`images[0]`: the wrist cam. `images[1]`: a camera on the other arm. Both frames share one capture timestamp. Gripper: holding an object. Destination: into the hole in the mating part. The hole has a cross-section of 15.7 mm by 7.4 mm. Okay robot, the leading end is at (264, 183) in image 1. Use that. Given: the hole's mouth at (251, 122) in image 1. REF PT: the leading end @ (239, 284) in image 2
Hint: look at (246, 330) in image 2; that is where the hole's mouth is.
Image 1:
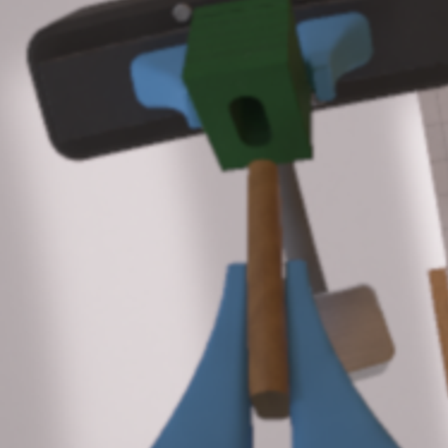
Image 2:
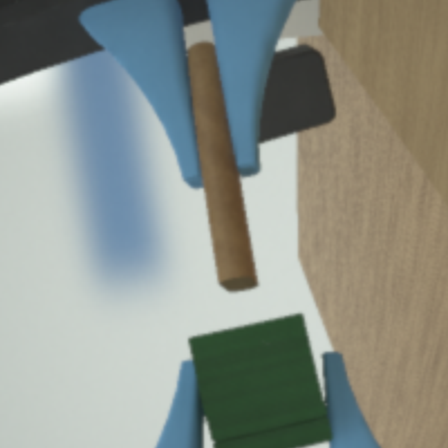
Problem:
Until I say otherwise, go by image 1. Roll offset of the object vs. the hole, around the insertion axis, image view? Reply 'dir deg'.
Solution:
cw 8
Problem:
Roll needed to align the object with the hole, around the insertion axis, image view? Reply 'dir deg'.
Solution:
ccw 8
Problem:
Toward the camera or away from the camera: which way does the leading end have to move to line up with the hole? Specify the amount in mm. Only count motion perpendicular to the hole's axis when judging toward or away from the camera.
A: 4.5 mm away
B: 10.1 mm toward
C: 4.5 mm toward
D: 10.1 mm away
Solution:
B
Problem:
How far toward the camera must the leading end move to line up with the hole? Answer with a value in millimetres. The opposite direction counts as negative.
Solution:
10.1
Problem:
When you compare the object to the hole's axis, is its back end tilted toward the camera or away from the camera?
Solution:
Toward
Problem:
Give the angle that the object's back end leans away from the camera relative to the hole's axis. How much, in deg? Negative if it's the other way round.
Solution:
-3
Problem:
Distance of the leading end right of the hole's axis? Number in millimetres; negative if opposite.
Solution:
3.3
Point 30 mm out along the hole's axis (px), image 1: (245, 244)
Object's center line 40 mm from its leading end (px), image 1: (269, 356)
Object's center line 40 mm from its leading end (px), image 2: (210, 97)
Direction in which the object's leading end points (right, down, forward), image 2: [0.21, 0.96, -0.18]
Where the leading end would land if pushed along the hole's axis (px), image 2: (248, 326)
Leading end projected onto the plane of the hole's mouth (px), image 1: (265, 155)
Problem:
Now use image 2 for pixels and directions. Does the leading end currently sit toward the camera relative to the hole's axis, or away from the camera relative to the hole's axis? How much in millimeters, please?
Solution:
Toward, 10.6 mm
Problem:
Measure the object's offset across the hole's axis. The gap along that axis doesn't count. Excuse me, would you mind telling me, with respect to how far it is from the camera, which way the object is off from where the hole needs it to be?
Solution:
Too near the camera
